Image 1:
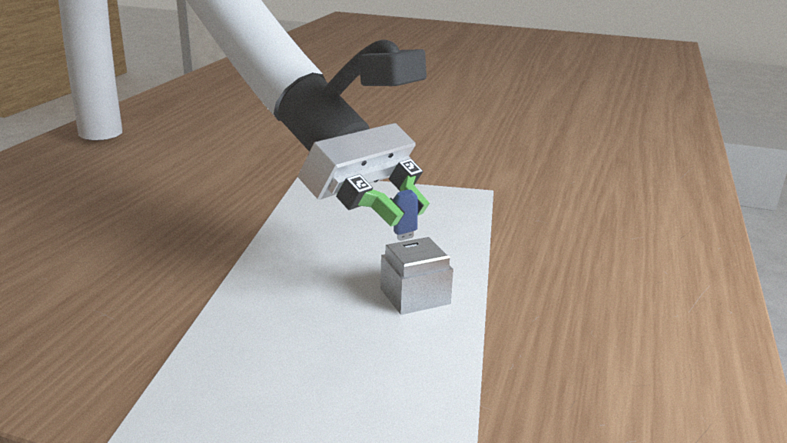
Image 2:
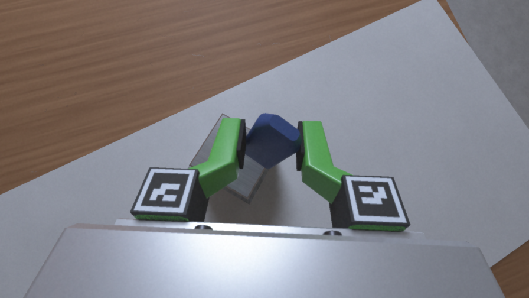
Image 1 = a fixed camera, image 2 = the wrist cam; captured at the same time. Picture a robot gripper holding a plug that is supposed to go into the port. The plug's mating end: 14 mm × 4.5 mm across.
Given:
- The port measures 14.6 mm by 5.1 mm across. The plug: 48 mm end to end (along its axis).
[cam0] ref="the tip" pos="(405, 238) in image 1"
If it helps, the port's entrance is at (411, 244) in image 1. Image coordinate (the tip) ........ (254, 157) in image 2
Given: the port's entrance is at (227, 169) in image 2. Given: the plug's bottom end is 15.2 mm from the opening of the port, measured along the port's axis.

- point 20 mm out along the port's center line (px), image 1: (411, 224)
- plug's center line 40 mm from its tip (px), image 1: (405, 200)
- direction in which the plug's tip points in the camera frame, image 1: [0.03, 0.77, 0.63]
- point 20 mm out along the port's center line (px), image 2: (223, 166)
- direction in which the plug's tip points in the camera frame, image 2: [-0.28, 0.26, 0.92]
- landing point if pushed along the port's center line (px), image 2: (253, 161)
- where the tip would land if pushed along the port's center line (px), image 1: (405, 253)

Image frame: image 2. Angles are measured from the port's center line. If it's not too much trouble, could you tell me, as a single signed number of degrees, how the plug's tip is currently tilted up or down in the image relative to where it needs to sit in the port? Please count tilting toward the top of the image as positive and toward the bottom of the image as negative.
-6°

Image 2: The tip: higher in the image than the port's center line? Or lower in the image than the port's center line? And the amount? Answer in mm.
higher, 6 mm

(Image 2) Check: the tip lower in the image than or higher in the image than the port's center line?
higher

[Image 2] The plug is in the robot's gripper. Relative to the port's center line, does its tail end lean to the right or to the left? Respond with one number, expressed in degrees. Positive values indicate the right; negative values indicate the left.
12
